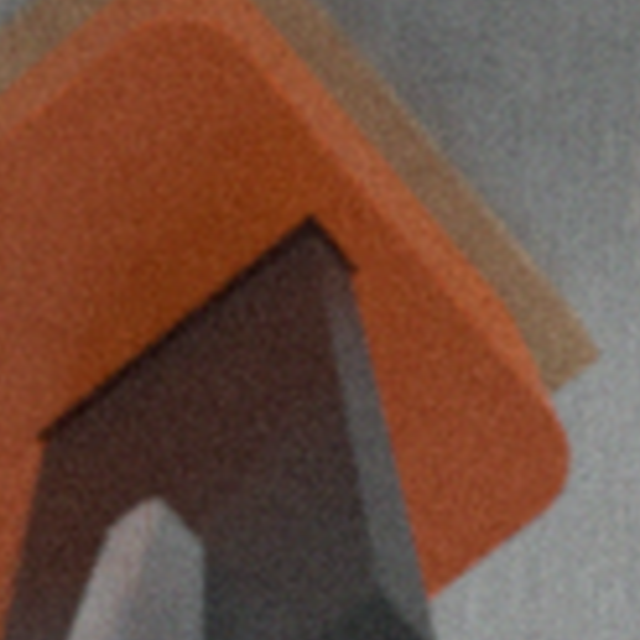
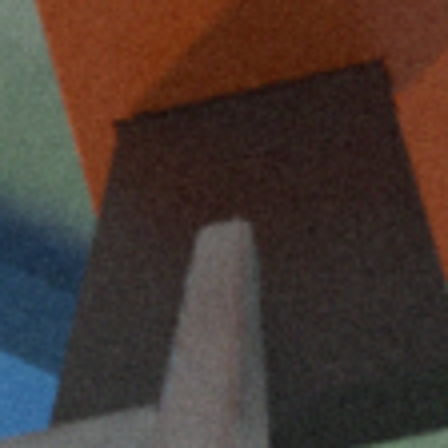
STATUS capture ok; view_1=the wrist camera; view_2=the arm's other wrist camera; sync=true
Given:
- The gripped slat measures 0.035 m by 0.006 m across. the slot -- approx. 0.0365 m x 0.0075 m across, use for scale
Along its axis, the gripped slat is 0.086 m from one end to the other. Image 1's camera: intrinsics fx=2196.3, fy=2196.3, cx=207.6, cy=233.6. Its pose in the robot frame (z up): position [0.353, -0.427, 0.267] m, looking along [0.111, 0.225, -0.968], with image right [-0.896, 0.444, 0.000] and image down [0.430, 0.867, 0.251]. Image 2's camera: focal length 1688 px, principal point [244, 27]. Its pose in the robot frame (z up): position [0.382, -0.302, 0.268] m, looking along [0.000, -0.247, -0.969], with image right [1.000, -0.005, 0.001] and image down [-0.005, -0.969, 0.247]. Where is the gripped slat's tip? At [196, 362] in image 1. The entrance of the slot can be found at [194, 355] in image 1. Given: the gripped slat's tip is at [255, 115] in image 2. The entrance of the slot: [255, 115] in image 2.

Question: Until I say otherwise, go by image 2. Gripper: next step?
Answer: It's lined up and straight, so guide it straight in.
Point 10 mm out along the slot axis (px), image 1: [193, 387]
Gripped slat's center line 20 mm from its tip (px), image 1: [194, 430]
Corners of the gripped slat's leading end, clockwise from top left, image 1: [43, 446], [312, 231], [351, 276], [82, 490]
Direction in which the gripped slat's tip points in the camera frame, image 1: [0.00, -0.25, 0.97]
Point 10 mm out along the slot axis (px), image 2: [256, 139]
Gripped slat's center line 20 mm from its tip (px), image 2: [256, 166]
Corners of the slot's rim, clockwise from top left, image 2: [113, 120], [386, 57], [398, 110], [127, 173]
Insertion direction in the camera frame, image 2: [0.00, -0.25, 0.97]
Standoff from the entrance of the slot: 1.2 mm
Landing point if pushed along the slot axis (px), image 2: [255, 112]
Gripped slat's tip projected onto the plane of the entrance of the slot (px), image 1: [196, 358]
